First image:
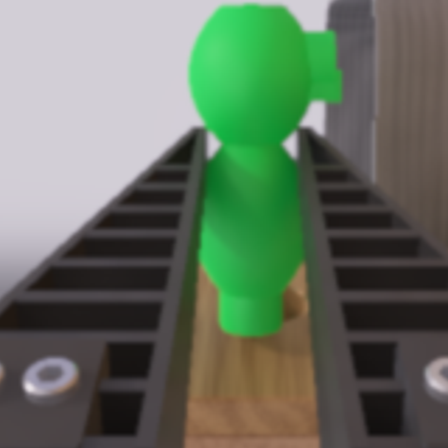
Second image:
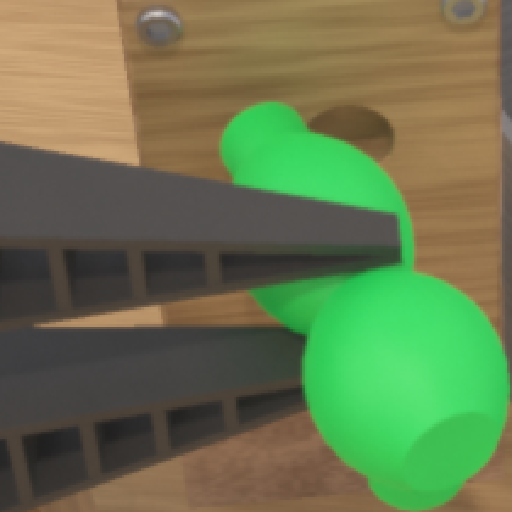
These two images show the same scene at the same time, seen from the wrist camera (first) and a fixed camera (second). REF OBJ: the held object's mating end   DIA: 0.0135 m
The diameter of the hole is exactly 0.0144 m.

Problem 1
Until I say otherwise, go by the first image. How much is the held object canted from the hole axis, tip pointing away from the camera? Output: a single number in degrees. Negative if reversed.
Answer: -20

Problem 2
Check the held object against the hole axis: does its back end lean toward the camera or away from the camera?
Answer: Away

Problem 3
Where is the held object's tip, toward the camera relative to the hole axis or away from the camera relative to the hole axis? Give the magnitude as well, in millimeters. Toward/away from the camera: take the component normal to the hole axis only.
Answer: Toward, 13 mm

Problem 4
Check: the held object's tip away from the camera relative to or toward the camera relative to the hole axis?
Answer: Toward

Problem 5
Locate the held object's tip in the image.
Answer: (251, 326)

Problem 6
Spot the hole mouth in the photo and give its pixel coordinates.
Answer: (275, 302)

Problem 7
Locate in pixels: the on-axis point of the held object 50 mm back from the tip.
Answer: (252, 95)

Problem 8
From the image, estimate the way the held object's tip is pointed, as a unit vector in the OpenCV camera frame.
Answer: [0.00, 1.00, 0.08]

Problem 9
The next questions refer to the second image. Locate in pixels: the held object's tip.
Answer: (260, 136)

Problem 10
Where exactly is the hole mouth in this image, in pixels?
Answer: (347, 141)

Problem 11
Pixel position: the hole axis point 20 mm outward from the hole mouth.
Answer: (355, 231)

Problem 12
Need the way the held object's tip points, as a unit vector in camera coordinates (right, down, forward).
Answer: [-0.45, -0.56, 0.70]

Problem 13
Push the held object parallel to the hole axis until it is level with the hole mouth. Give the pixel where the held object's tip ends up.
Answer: (259, 121)

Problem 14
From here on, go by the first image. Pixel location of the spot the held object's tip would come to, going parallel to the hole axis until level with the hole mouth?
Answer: (251, 338)
